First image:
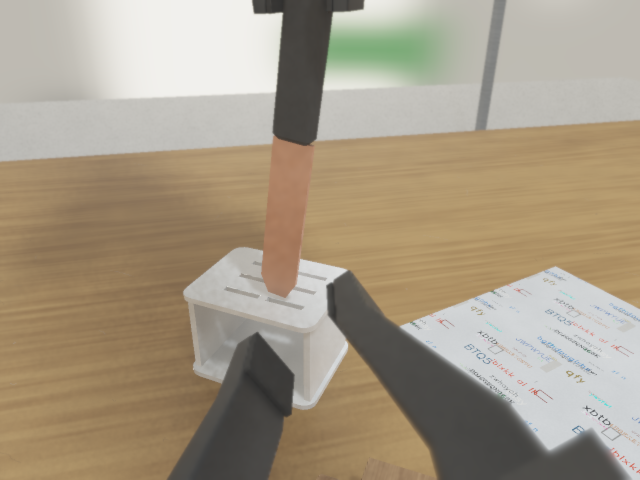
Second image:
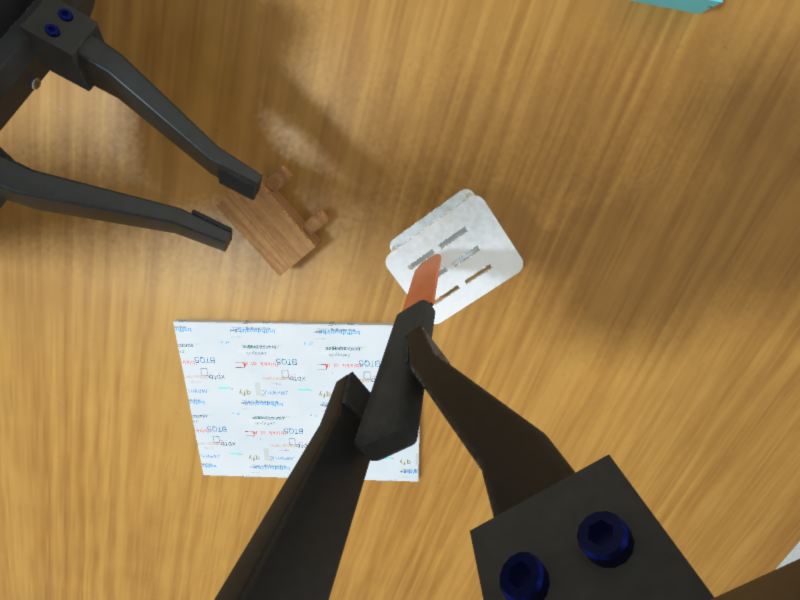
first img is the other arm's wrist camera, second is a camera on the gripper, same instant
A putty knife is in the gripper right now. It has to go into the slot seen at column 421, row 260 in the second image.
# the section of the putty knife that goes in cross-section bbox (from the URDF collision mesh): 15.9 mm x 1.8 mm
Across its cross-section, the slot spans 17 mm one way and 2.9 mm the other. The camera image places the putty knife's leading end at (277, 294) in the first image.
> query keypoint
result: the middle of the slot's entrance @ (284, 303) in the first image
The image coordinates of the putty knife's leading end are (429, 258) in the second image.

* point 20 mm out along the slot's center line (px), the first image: (283, 262)
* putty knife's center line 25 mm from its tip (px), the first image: (282, 244)
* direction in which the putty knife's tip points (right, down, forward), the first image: [-0.13, 0.86, 0.50]
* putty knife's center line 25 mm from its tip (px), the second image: (425, 274)
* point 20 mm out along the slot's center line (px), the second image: (421, 269)
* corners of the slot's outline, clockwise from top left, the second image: (407, 266), (432, 249), (435, 253), (410, 270)
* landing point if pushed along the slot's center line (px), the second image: (429, 257)
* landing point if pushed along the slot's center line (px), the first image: (277, 299)

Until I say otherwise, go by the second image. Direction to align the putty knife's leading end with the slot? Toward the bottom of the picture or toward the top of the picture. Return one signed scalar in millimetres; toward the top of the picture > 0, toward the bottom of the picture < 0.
-1

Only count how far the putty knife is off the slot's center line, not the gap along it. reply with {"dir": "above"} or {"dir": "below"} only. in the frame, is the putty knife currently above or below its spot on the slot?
{"dir": "above"}

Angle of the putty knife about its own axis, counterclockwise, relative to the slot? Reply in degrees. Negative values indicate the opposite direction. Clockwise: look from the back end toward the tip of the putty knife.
0

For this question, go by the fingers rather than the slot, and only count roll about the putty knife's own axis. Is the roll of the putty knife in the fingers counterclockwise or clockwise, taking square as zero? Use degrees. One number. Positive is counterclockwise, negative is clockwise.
0

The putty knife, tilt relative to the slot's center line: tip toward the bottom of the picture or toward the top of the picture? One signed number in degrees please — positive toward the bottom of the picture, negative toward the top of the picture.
-4

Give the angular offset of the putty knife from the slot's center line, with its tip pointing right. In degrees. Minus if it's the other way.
6
